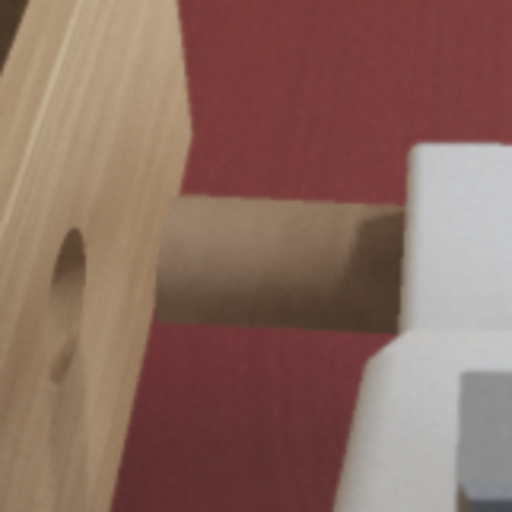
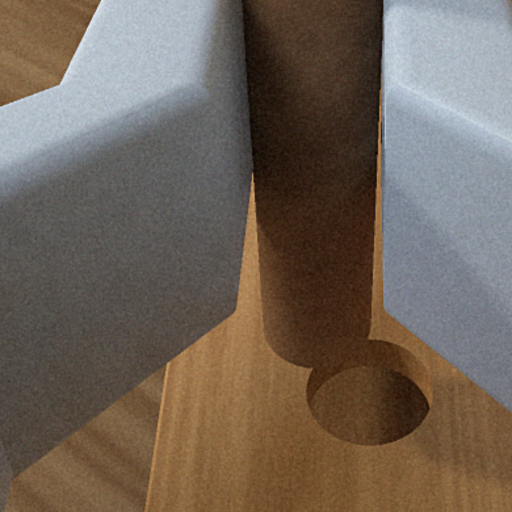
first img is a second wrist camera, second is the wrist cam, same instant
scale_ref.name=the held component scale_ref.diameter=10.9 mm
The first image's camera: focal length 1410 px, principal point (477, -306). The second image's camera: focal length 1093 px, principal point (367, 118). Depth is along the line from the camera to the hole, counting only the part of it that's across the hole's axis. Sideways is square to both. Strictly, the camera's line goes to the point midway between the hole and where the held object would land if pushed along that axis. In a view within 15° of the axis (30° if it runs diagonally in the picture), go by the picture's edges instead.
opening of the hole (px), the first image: (66, 304)
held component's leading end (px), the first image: (168, 257)
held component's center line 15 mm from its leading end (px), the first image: (331, 265)
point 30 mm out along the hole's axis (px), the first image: (389, 309)
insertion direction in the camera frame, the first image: [-1.00, -0.02, -0.01]
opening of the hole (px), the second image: (369, 390)
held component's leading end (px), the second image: (317, 323)
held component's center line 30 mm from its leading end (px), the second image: (314, 99)
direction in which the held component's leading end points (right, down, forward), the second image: [-0.02, 0.75, 0.67]
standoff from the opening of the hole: 10 mm
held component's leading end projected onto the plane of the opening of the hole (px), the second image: (319, 381)
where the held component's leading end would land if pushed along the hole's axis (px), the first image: (62, 255)

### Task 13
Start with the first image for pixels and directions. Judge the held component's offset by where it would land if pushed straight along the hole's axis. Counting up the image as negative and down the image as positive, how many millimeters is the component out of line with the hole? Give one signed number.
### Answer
-4 mm

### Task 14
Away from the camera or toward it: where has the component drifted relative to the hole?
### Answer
Toward it

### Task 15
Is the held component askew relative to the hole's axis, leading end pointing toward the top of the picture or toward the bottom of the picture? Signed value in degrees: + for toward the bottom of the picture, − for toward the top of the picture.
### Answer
-1.8

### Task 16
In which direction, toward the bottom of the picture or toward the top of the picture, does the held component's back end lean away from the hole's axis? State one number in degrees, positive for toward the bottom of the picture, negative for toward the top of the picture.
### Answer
1.8
